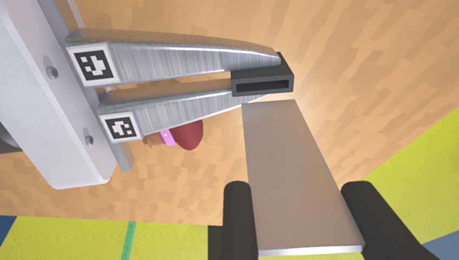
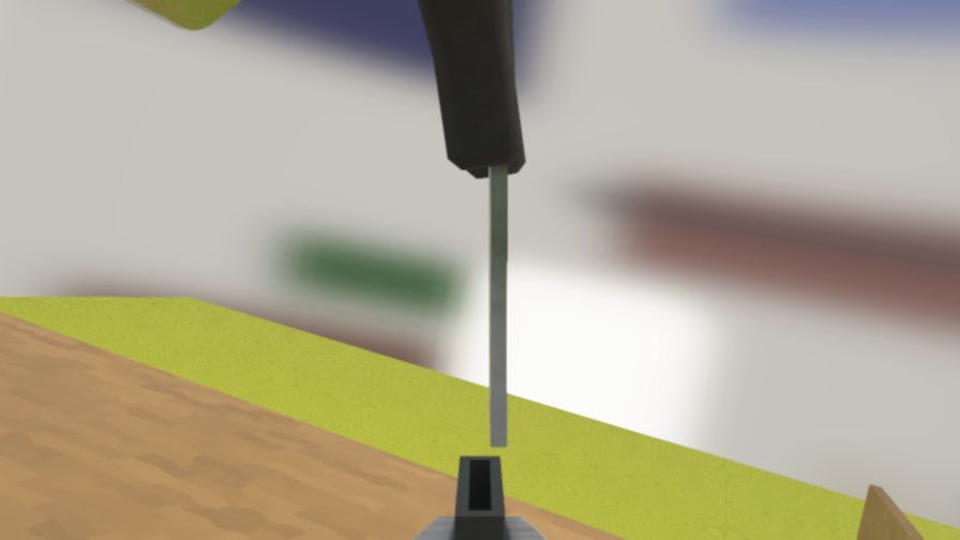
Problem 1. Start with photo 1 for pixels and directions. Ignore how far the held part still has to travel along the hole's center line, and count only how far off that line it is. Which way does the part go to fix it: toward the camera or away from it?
Toward the camera, 3 mm.

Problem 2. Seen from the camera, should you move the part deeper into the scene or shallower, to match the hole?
Shallower

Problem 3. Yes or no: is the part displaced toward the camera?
No

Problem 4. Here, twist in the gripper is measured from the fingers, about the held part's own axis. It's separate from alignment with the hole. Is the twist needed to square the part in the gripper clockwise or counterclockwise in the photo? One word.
clockwise

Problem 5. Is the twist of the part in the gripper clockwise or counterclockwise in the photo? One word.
counterclockwise

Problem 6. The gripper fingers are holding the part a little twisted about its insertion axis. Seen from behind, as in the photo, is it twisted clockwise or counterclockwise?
Counterclockwise
